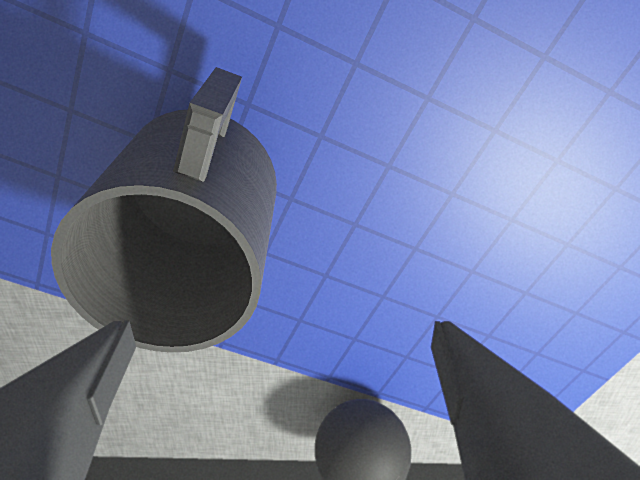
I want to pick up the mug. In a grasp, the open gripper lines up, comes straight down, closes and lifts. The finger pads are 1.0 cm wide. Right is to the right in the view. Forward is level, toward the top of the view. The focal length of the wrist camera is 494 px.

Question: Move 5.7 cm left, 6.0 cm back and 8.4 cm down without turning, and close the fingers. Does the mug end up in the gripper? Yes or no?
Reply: No

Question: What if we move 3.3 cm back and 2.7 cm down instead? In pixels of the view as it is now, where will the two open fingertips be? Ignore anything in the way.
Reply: [175, 349] and [406, 349]

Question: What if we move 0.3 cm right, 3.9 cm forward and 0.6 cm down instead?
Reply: [120, 200] and [458, 201]

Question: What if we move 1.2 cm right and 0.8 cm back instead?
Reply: [181, 354] and [471, 354]

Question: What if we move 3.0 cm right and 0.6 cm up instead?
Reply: [238, 349] and [549, 349]

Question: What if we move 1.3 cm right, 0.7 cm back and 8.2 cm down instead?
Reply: [227, 211] and [422, 212]

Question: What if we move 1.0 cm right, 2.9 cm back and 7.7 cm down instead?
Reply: [225, 261] and [413, 262]

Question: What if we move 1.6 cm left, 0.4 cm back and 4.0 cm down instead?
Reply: [124, 262] and [361, 262]
